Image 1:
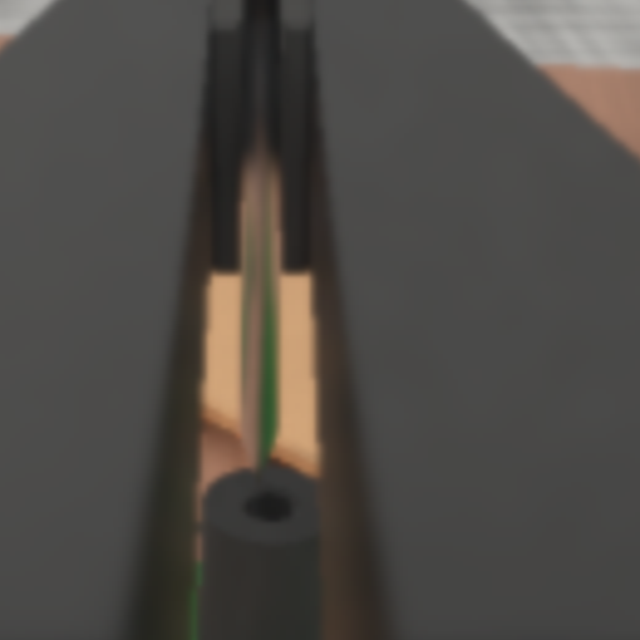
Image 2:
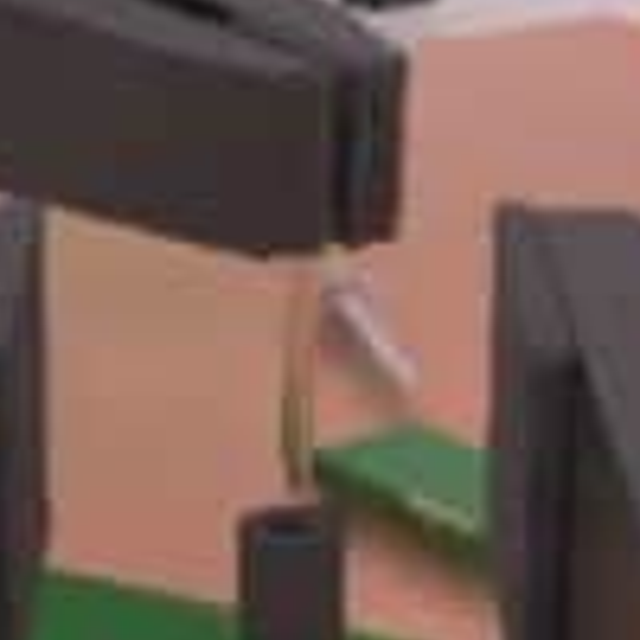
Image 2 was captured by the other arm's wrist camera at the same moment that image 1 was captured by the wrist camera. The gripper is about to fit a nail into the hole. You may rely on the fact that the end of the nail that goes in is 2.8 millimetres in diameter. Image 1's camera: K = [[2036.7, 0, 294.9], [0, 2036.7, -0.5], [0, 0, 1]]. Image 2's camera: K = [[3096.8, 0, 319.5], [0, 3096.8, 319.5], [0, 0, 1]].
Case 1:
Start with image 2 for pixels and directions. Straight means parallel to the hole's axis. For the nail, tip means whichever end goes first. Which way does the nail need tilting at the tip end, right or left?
Right
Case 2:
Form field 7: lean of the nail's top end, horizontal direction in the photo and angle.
Right, 3°
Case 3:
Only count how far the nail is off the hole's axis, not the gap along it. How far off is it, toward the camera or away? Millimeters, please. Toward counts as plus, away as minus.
-1.2 mm
